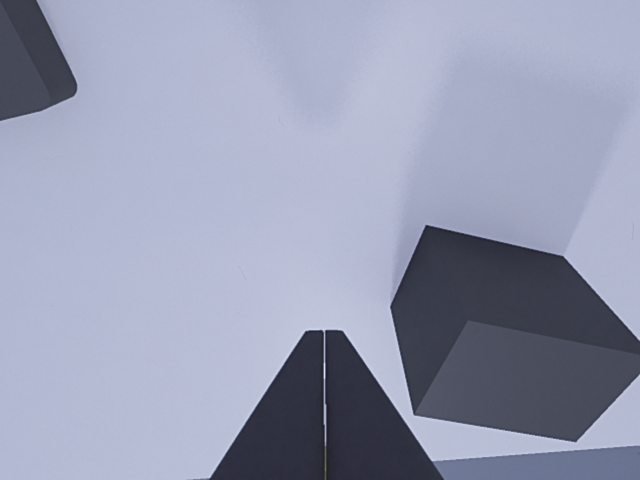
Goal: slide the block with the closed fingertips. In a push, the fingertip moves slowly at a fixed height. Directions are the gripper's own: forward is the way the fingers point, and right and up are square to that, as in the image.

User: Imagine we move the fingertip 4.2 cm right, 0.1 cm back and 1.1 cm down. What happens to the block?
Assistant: It slides along with almost no turn.

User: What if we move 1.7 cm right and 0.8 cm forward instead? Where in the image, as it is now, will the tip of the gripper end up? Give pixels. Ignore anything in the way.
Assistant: (377, 314)

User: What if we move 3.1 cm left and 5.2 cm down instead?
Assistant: (246, 422)

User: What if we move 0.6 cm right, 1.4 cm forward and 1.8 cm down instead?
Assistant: (339, 336)

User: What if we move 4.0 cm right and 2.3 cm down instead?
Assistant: (440, 375)
